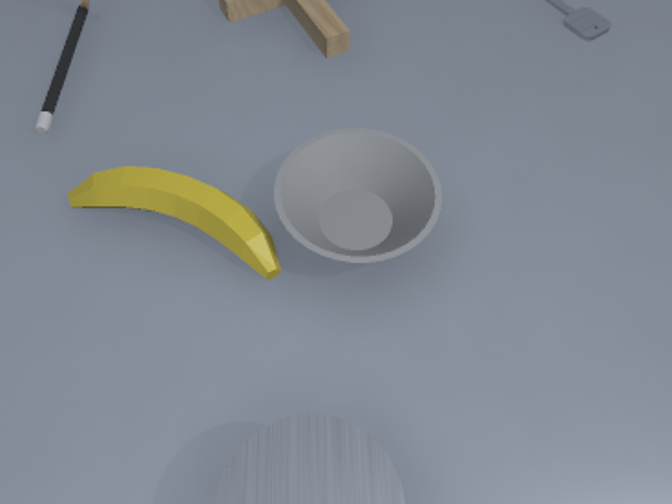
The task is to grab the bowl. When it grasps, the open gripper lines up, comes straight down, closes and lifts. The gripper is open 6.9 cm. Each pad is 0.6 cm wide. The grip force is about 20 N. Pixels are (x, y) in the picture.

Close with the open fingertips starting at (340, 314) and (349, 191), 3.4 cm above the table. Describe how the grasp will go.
The fingers miss it, and close on air.
